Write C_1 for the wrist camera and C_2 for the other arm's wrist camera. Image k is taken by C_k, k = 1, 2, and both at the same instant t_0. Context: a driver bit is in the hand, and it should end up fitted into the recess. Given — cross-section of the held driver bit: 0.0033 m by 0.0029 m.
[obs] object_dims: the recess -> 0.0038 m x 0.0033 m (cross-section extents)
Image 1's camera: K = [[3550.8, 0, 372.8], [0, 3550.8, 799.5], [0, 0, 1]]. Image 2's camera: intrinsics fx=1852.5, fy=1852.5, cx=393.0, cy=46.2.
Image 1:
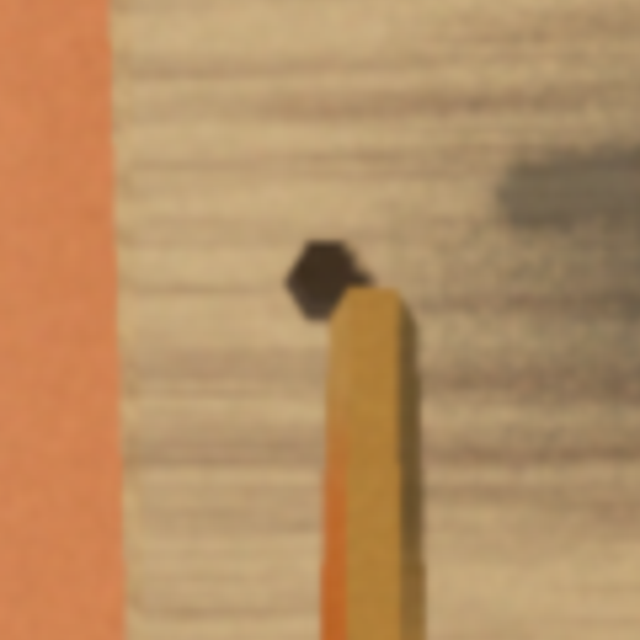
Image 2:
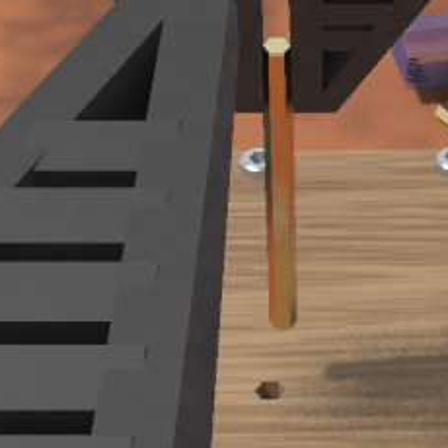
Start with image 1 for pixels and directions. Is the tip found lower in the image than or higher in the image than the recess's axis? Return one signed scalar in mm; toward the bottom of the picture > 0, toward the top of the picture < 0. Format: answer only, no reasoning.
-0.8
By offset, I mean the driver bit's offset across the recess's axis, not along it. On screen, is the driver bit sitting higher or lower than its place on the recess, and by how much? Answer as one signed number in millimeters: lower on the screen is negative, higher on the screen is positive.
+0.8 mm
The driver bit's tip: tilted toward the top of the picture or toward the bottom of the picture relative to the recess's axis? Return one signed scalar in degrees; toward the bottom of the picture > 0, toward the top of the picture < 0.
-9
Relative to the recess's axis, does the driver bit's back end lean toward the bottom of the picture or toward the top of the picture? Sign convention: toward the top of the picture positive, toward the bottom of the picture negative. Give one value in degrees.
-9
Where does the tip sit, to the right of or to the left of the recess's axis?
right
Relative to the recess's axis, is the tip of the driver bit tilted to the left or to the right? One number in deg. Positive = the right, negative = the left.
0
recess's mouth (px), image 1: (330, 282)
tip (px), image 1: (373, 321)
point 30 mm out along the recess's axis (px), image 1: (312, 496)
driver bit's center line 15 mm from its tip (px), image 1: (373, 497)
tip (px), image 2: (283, 321)
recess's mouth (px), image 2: (270, 390)
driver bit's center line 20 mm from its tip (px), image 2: (280, 198)
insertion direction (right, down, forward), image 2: [-0.01, 0.87, 0.49]
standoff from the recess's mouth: 9.8 mm
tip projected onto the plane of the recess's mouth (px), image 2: (284, 386)
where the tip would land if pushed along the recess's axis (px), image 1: (375, 263)
